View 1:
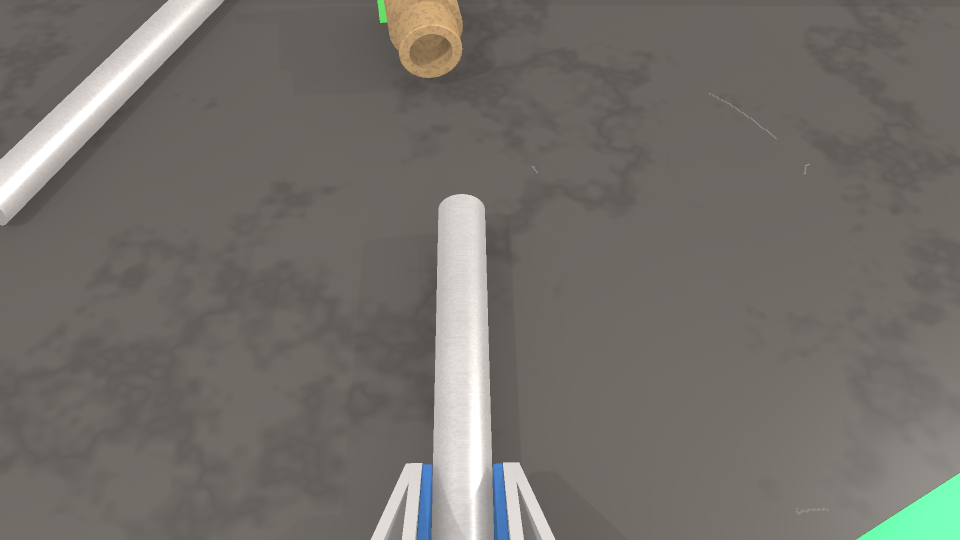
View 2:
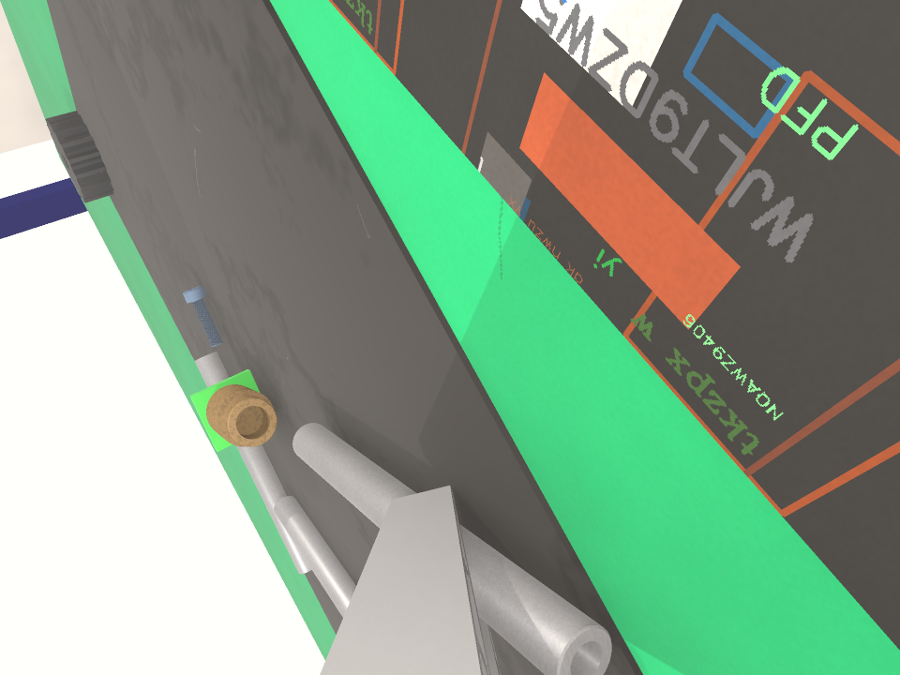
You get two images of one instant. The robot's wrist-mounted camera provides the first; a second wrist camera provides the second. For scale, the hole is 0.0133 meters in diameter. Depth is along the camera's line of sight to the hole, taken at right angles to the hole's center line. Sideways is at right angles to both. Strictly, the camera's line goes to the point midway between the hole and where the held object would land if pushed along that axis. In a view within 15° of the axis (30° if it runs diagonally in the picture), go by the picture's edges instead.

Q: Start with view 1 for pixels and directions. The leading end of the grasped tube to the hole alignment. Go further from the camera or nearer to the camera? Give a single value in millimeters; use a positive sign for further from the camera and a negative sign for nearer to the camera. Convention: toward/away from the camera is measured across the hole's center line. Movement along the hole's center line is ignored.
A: -5.2

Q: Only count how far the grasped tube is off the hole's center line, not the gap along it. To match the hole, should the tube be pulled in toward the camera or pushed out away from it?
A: Pulled in

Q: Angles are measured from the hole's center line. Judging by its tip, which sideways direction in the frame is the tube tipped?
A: Right

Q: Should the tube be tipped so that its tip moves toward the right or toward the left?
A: Its tip should move toward the left.

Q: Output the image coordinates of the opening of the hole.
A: (431, 52)

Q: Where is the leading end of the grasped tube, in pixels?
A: (461, 210)

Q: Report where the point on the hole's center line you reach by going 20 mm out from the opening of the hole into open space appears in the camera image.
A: (439, 93)

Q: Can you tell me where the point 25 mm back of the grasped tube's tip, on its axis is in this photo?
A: (461, 285)

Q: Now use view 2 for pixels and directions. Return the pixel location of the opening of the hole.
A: (253, 422)

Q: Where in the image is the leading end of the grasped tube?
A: (311, 441)

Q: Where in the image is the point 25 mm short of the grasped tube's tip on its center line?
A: (341, 465)

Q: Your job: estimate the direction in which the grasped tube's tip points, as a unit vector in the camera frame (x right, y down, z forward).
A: [-0.52, -0.16, 0.84]

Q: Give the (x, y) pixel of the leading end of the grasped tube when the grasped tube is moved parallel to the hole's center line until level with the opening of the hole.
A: (265, 416)

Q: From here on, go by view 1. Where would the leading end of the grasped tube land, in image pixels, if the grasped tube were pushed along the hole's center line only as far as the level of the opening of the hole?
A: (432, 66)

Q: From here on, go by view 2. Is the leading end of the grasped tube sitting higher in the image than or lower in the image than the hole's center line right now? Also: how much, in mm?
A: 4.5 mm higher

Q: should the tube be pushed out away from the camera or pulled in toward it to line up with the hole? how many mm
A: pulled in toward the camera, 2.8 mm

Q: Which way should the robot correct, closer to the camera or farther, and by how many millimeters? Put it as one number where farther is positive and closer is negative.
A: -2.8 mm

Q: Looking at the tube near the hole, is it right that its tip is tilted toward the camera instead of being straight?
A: Yes
